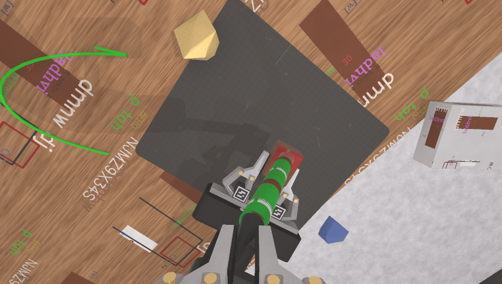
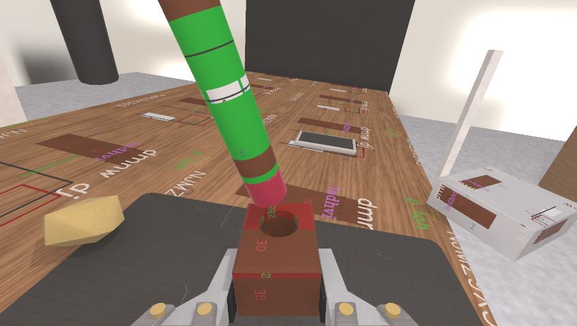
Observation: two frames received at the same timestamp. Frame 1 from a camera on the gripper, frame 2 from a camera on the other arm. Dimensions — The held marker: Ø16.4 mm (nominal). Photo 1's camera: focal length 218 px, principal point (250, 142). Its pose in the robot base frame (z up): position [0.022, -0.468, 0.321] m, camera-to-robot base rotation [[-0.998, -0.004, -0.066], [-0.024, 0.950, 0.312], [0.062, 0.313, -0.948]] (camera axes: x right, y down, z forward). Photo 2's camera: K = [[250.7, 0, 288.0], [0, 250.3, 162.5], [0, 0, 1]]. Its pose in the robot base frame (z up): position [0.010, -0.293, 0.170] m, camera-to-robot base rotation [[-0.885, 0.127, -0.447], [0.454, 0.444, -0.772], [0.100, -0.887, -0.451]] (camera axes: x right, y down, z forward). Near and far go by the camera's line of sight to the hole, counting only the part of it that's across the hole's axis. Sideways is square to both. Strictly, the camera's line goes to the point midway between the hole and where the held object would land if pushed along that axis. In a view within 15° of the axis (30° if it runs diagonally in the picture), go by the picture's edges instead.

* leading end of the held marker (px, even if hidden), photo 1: (286, 158)
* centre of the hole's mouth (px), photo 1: (284, 163)
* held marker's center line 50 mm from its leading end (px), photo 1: (277, 176)
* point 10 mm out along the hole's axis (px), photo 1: (286, 166)
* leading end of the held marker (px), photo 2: (270, 196)
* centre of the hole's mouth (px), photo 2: (278, 222)
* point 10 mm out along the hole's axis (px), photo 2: (278, 204)
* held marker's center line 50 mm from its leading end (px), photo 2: (227, 92)
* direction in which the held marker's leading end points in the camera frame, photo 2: [0.26, 0.80, 0.54]
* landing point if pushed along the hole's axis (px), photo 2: (270, 211)
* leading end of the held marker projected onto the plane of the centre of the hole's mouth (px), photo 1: (285, 155)

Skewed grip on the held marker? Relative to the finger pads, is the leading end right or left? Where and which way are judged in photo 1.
right

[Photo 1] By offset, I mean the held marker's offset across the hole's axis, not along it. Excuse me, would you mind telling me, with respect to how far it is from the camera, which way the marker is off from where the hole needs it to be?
Too near the camera

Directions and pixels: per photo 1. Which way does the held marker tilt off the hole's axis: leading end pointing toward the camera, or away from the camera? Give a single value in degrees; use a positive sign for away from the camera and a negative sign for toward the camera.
+7

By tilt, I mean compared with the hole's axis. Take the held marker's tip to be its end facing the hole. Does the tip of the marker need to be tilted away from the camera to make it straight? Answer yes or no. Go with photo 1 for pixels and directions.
no

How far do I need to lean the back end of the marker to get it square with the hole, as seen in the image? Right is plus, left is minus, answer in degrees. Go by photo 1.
15°

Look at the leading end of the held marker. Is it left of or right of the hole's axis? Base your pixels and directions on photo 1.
right

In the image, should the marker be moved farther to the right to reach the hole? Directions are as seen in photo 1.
No

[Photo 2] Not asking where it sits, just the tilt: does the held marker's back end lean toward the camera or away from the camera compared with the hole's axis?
toward

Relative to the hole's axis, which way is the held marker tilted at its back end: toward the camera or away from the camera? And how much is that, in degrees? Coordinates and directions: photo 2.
toward, 6°
